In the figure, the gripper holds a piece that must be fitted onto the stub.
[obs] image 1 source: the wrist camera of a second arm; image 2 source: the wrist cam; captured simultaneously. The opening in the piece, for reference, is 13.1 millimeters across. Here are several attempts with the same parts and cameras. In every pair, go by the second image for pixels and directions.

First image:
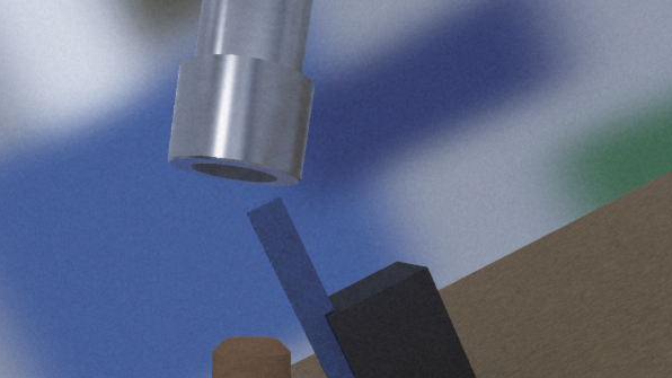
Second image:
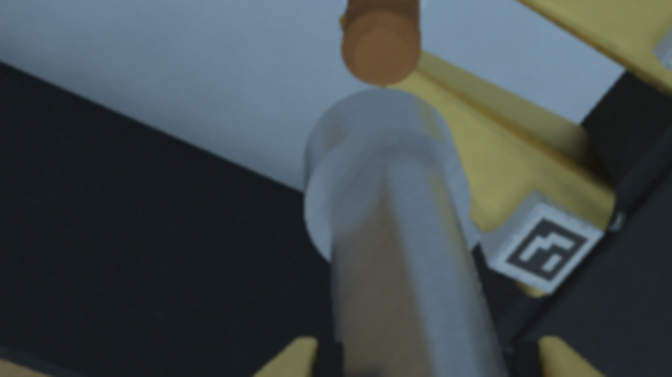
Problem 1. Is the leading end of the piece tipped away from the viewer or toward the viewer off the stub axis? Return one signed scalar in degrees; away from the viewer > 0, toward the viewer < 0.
+6
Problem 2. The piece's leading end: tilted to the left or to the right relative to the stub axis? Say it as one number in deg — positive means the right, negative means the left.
-5
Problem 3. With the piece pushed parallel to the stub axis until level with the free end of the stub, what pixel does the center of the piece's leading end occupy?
(384, 76)
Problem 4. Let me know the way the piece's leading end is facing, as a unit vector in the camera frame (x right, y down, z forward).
[-0.12, -0.23, 0.97]

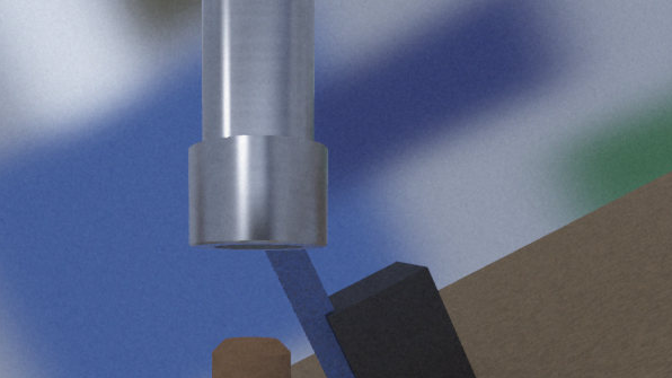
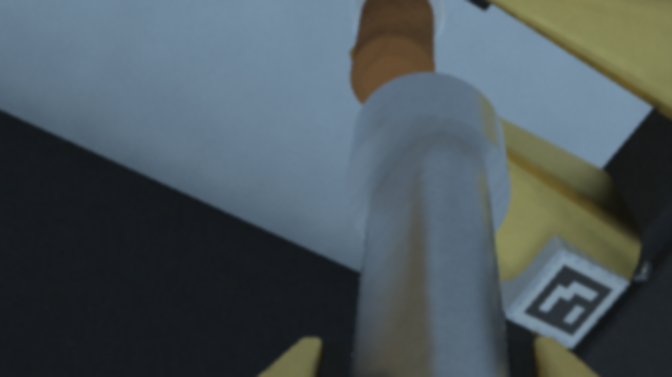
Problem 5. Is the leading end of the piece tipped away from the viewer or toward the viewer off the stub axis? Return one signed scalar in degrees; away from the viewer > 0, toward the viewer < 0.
0
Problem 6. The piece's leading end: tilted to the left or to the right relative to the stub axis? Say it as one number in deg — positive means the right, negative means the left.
0
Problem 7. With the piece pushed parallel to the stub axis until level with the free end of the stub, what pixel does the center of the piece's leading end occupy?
(427, 99)
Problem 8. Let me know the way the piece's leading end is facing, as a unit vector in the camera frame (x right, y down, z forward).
[-0.01, -0.28, 0.96]

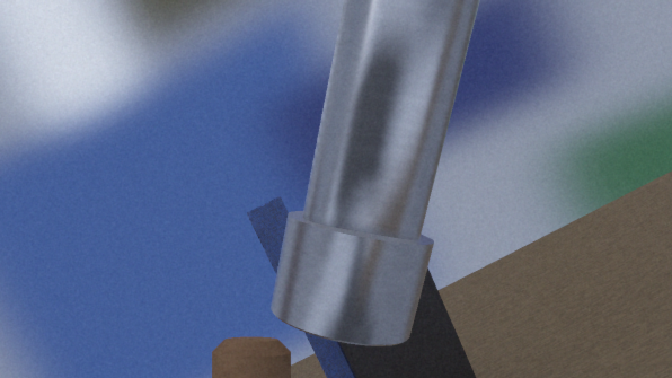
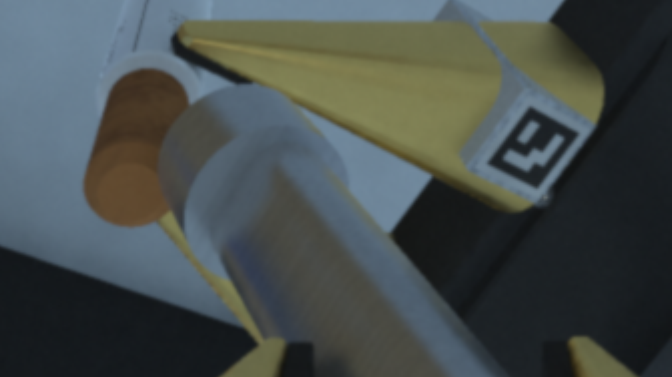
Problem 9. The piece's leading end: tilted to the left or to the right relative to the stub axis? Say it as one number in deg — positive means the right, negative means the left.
-17
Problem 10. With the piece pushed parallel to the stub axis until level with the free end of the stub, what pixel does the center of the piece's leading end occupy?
(236, 146)
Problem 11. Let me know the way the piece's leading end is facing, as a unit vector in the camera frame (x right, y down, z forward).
[-0.44, -0.25, 0.86]

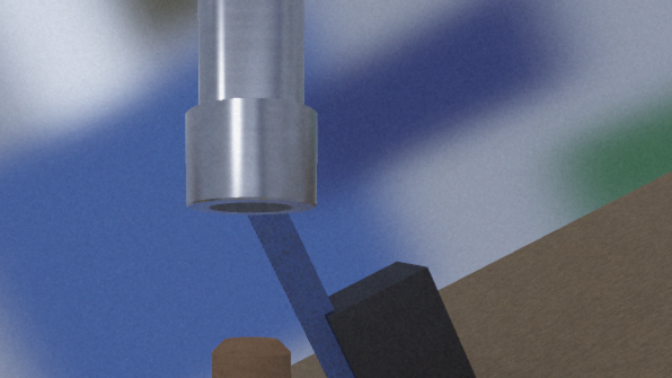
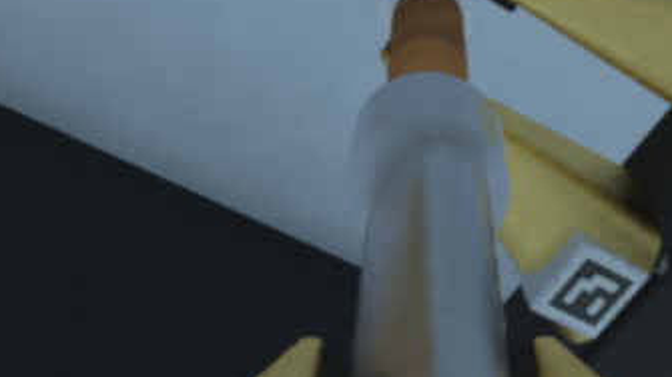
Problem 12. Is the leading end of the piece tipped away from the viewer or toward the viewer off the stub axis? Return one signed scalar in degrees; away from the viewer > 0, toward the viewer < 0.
0
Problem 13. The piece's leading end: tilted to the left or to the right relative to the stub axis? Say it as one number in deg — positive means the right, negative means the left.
0
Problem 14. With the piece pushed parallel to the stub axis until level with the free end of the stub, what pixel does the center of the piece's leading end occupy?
(427, 82)
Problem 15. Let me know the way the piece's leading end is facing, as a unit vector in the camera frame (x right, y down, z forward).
[-0.01, -0.28, 0.96]
